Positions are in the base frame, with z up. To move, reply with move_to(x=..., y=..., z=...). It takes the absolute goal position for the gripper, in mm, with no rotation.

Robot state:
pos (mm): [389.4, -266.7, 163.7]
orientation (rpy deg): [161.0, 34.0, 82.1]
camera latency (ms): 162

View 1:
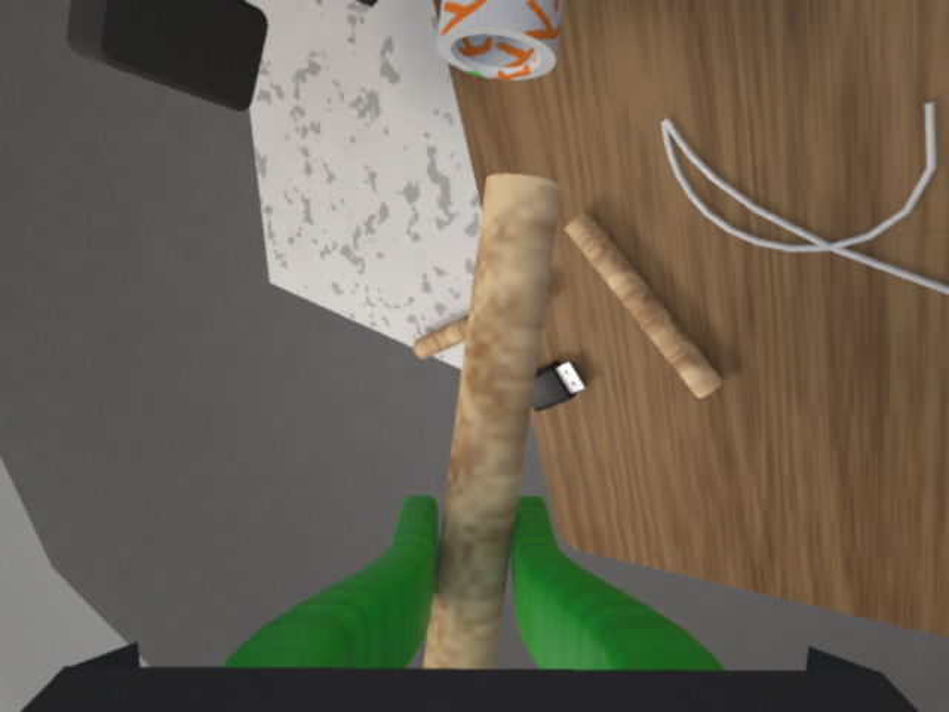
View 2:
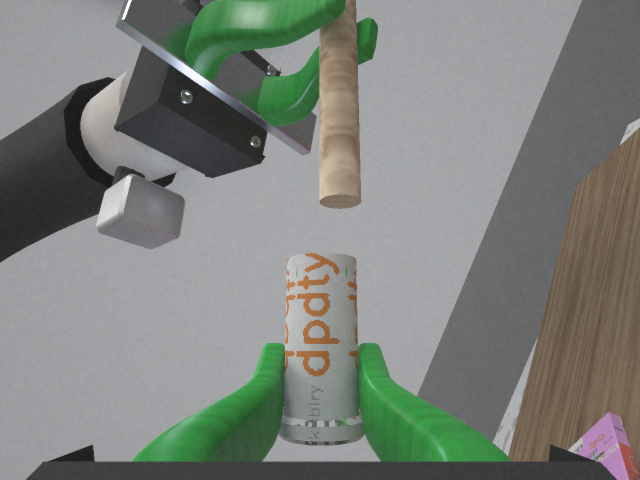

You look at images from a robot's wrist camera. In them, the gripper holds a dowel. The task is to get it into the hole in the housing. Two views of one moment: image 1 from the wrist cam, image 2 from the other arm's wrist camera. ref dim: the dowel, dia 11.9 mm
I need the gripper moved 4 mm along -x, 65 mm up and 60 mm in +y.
move_to(x=385.4, y=-206.7, z=228.7)
